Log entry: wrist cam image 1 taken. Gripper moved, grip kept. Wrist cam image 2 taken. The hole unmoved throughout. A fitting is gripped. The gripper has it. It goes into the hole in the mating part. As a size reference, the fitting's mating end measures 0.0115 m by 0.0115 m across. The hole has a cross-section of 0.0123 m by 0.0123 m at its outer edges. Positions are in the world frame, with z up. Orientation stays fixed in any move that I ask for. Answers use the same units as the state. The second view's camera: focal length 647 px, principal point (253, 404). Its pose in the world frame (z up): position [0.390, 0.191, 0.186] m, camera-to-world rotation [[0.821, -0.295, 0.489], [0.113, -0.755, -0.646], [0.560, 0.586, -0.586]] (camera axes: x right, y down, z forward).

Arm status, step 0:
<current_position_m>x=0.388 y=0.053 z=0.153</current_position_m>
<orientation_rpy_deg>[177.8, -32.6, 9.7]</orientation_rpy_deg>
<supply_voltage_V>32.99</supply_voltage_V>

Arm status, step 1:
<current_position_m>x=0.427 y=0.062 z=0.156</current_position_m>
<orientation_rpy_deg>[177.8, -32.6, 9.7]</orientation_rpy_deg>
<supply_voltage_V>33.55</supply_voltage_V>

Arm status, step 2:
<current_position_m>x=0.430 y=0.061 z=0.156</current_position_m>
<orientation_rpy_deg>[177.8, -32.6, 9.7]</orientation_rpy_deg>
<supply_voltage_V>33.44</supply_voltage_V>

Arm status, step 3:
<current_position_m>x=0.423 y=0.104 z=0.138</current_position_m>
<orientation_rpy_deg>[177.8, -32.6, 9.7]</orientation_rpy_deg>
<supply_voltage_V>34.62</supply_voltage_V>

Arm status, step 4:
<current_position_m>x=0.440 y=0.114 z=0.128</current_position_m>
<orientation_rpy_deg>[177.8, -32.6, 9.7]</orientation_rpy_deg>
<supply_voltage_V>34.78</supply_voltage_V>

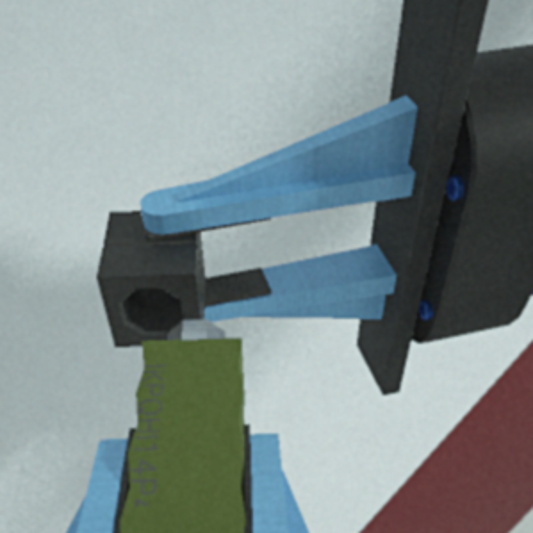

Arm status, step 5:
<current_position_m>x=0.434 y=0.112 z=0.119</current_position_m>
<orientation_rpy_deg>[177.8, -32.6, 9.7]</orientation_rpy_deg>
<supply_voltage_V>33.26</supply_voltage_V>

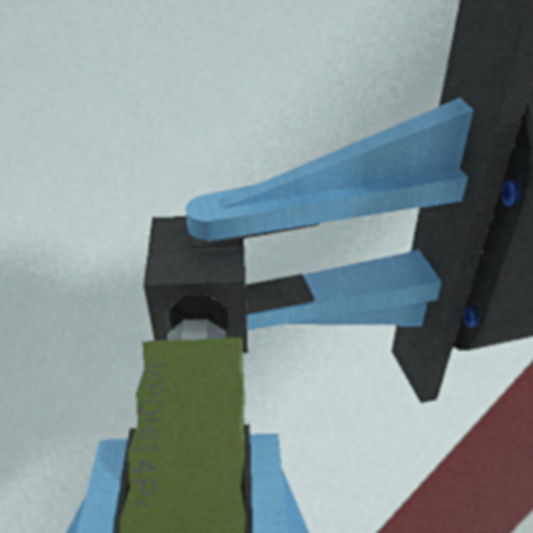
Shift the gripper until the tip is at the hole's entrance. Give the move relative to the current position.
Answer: x=0.003 y=0.001 z=-0.005
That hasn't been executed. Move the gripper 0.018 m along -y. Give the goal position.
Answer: x=0.434 y=0.094 z=0.119
